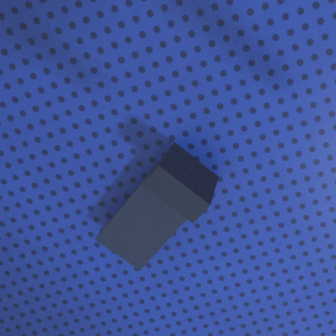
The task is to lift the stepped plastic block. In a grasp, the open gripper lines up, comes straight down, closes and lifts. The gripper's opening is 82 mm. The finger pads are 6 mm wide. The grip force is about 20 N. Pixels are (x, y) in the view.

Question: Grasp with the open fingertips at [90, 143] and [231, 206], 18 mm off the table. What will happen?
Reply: It's held firmly, and lifts cleanly.
